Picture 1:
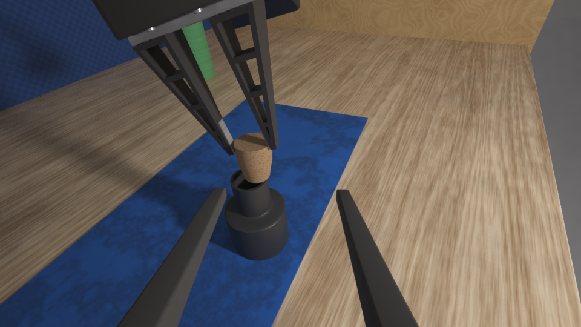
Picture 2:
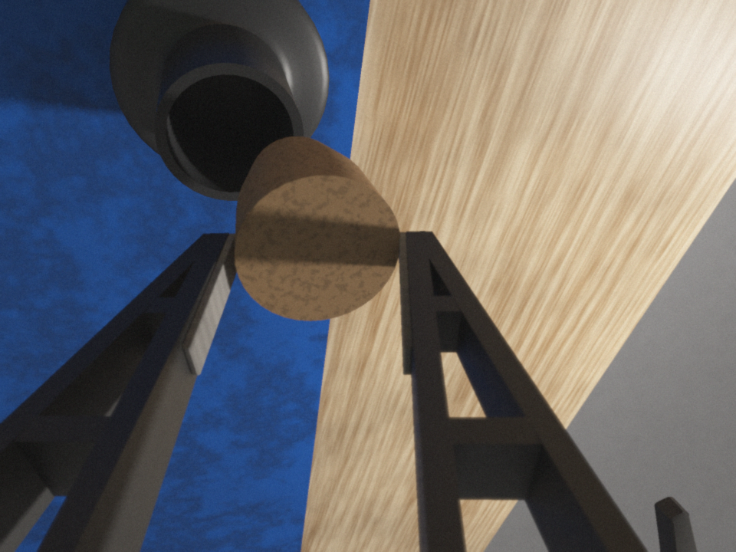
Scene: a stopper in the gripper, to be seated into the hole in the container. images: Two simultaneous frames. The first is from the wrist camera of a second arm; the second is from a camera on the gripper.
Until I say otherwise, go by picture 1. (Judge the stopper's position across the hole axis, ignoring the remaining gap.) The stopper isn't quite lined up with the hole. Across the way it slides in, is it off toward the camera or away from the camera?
toward

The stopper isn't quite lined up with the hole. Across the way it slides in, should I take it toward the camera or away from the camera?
away

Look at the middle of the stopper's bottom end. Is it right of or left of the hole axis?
Right

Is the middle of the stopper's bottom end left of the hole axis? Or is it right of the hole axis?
Right

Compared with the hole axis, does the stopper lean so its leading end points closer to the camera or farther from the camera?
Closer

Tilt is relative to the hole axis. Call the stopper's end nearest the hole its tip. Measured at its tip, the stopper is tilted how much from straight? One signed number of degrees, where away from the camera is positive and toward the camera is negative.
-4°

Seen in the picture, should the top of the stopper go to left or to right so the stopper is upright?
left

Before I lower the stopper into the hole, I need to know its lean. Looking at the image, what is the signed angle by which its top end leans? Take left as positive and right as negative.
-2°
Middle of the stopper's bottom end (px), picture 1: [257, 175]
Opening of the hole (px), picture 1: [248, 178]
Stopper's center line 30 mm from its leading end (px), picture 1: [253, 143]
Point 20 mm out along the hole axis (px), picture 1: [244, 160]
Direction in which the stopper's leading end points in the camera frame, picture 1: [0.05, 0.83, 0.56]
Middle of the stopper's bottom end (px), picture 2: [296, 181]
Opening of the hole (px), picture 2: [231, 137]
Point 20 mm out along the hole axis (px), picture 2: [236, 178]
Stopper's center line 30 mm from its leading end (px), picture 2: [318, 248]
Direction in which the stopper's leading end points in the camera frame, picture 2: [-0.24, -0.54, 0.81]
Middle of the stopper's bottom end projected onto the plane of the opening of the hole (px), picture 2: [290, 158]
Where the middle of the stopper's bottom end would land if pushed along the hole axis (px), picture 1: [259, 185]
